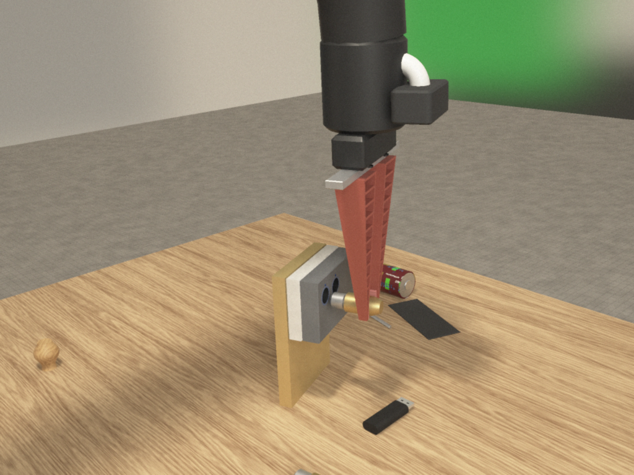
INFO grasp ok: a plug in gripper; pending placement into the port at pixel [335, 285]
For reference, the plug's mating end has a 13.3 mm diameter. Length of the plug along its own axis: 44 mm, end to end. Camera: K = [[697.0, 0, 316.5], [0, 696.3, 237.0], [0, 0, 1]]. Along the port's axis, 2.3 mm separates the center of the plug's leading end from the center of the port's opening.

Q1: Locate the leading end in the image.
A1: [331, 299]

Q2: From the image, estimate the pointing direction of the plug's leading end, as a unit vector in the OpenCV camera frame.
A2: [-0.91, -0.11, 0.40]

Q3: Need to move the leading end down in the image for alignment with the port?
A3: no

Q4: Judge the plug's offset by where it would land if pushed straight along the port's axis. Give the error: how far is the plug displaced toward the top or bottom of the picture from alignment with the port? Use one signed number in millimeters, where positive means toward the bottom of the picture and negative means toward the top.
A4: +12.0 mm

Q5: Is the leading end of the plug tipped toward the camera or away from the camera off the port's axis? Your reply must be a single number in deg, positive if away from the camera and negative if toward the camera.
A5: 0

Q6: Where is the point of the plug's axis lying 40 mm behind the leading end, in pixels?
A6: [377, 306]

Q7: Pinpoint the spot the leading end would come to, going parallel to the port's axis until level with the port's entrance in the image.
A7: [329, 299]

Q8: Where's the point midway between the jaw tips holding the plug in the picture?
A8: [368, 313]

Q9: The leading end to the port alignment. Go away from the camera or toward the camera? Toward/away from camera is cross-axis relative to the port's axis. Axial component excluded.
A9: away

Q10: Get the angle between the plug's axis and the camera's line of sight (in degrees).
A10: 68 deg
